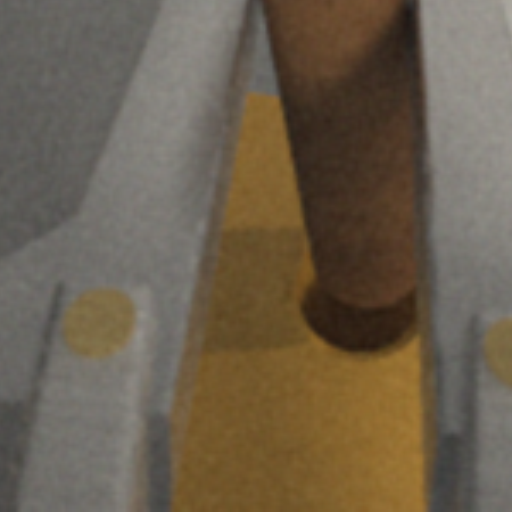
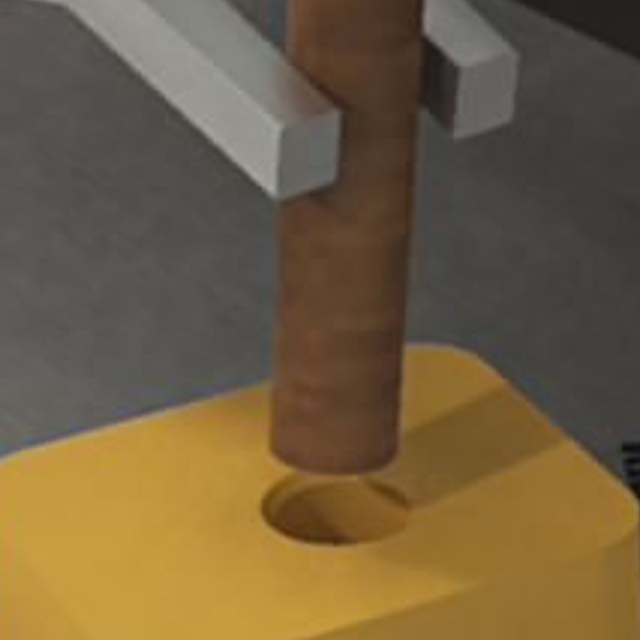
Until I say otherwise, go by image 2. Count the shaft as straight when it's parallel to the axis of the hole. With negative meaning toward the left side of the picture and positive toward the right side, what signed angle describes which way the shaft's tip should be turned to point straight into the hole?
+6°
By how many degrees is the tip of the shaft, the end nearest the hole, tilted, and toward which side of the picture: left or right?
6° to the left
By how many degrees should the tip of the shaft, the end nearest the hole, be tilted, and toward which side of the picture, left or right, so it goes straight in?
6° to the right
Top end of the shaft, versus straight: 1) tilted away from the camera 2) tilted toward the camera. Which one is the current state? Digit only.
1
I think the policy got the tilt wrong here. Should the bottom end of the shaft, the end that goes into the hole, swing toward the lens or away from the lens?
away
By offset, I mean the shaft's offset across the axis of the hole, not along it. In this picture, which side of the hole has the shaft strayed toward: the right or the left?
It has strayed toward the left.
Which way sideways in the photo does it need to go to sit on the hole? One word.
right
